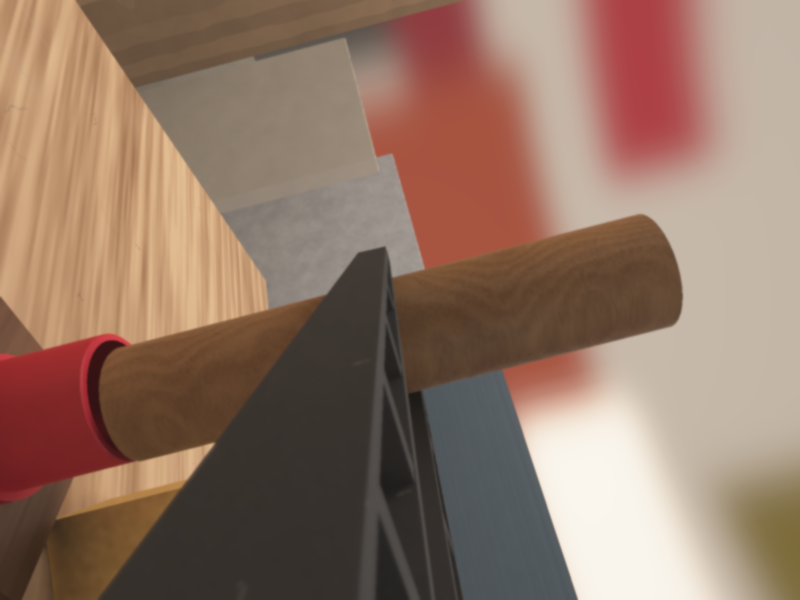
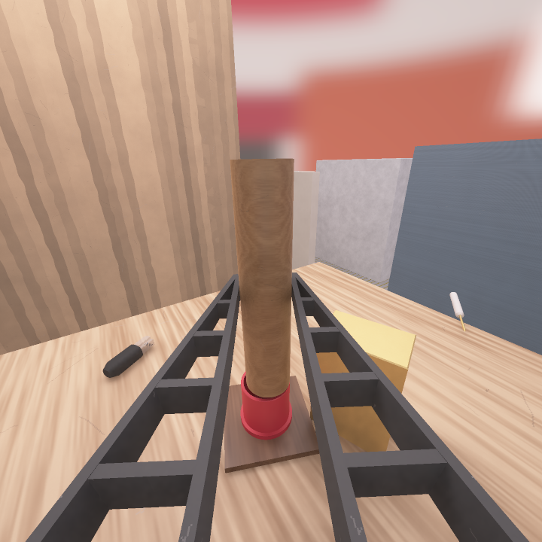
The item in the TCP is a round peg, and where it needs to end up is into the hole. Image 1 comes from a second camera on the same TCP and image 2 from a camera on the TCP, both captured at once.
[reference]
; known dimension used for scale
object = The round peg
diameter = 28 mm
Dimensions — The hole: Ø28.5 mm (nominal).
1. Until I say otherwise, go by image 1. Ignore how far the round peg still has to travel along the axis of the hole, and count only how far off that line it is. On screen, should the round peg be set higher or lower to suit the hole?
higher
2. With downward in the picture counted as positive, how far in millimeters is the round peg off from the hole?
+2.3 mm
